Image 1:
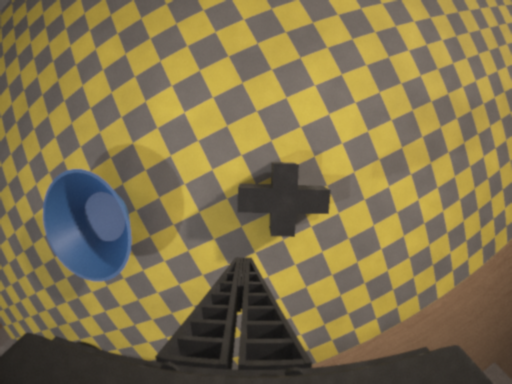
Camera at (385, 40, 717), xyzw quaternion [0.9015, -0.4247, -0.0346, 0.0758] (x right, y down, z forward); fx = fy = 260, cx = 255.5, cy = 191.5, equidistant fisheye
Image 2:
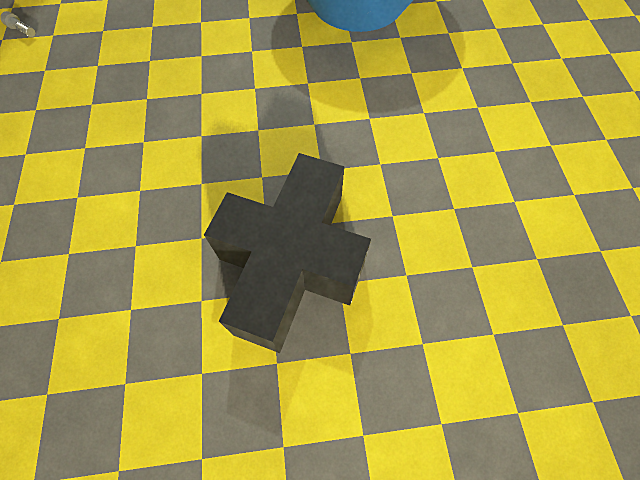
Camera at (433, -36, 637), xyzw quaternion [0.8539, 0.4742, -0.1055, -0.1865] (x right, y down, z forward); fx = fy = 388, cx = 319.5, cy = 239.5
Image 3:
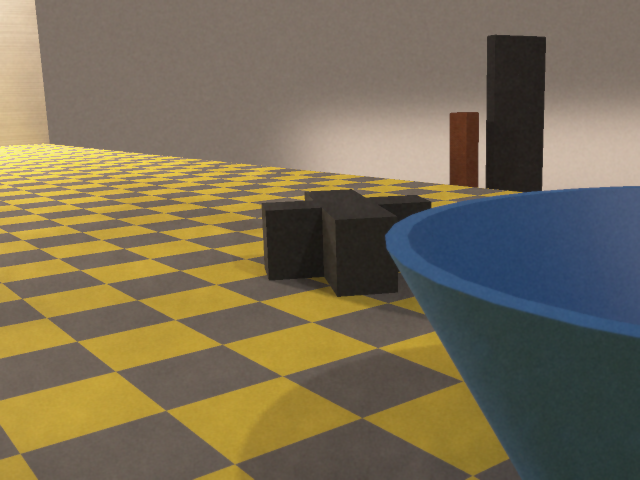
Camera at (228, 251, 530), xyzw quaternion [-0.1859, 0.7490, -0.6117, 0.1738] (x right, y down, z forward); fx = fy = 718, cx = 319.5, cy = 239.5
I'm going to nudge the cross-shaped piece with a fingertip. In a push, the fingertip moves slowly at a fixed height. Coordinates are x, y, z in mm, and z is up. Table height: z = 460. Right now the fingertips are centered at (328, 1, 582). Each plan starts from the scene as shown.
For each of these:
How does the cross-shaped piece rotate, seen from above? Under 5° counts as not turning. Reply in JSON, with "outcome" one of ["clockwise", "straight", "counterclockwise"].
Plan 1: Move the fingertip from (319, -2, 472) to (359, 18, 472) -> {"outcome": "clockwise"}
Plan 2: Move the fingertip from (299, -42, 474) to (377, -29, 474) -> {"outcome": "counterclockwise"}
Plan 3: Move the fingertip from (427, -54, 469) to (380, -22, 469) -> {"outcome": "straight"}
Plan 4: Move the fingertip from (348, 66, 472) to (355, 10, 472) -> {"outcome": "counterclockwise"}
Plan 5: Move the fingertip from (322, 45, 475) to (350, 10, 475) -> {"outcome": "straight"}
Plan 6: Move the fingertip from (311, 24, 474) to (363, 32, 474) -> {"outcome": "clockwise"}
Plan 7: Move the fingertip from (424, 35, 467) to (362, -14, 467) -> {"outcome": "straight"}
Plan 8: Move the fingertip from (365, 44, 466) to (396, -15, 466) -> {"outcome": "clockwise"}
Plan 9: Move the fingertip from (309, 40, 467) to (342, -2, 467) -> {"outcome": "counterclockwise"}
